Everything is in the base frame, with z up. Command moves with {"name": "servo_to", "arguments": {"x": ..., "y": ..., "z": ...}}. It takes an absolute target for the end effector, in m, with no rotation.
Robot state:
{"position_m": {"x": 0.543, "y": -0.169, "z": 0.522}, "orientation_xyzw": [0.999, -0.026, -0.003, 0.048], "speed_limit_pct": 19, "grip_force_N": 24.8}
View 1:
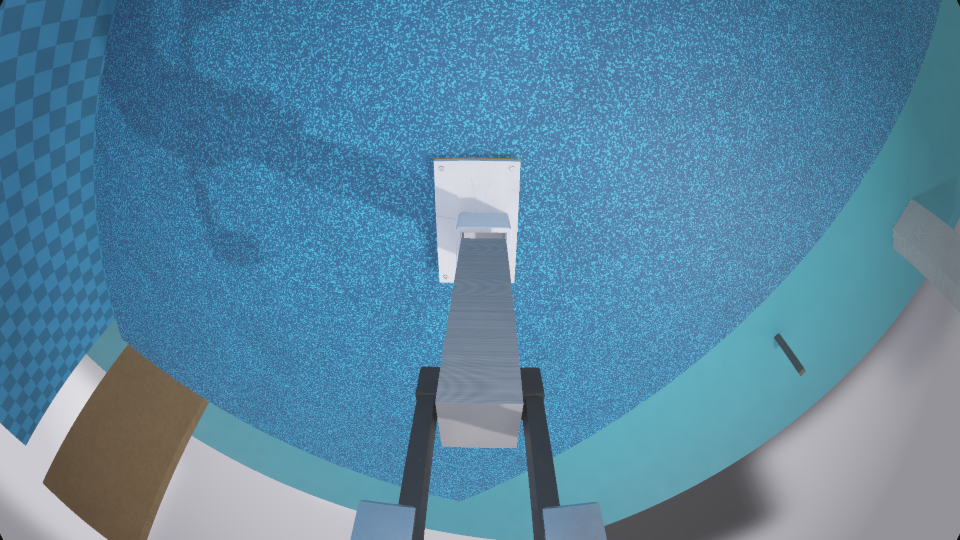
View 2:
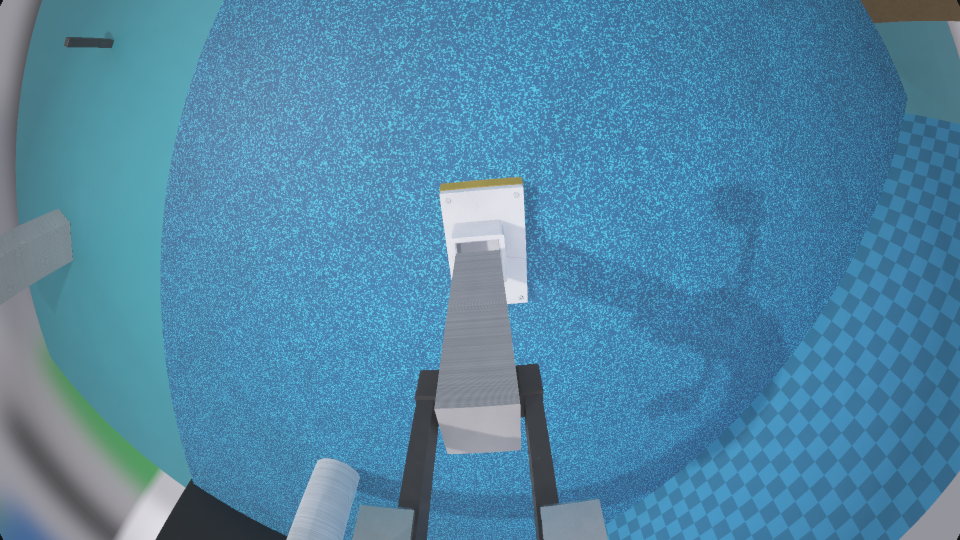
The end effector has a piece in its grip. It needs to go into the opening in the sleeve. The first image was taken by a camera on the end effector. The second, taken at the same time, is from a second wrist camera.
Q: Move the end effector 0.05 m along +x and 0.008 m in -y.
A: {"name": "servo_to", "arguments": {"x": 0.593, "y": -0.177, "z": 0.522}}
